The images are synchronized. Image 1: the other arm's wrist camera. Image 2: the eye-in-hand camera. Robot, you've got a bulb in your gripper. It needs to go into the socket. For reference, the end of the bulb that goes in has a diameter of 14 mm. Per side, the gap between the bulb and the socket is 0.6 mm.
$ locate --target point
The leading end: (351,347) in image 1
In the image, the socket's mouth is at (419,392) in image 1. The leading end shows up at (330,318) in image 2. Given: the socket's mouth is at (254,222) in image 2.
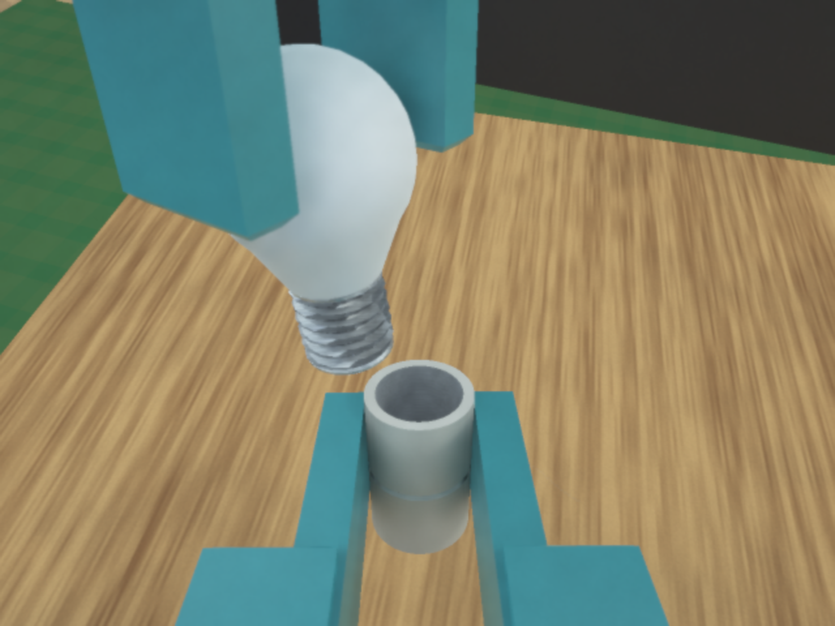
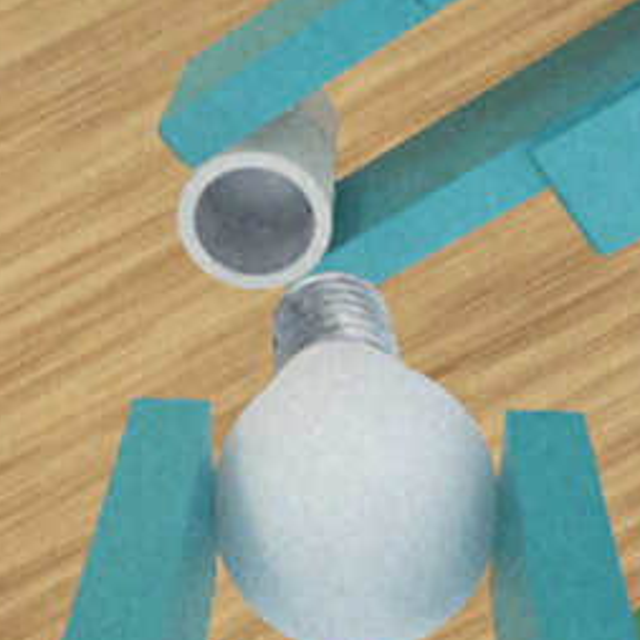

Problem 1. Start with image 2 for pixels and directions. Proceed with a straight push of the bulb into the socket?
No. Swing the bulb's back end 7° to the left and 2° nearer to the camera, pivoting on its leading end. Move the bulb 10 mm to the left and 5 mm nearer to the camera. Then guide it straight in.
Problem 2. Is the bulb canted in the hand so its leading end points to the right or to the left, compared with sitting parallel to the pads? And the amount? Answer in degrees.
6° left
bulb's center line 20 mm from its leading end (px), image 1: (325,234)
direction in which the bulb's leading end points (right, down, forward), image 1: [0.12, 0.81, 0.58]
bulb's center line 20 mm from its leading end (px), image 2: (345,430)
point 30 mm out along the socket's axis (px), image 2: (228,358)
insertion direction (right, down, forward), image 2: [0.04, -0.47, 0.88]
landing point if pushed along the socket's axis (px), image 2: (333,265)
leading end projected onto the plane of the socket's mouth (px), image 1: (355,410)
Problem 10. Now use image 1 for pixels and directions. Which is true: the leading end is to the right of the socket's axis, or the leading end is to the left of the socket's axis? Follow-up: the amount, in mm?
11 mm left
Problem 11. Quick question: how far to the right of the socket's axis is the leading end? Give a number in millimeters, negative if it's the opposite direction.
-11
